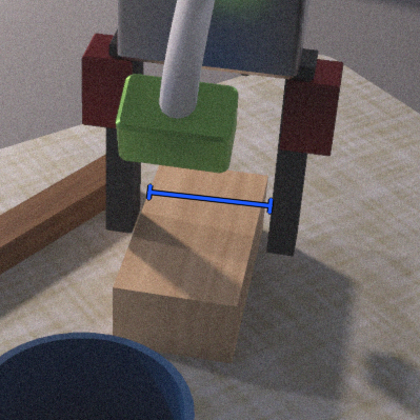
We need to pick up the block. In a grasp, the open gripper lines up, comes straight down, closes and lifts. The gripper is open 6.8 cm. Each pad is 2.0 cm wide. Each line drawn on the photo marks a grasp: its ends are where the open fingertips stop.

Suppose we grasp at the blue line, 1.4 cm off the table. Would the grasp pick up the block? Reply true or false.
true
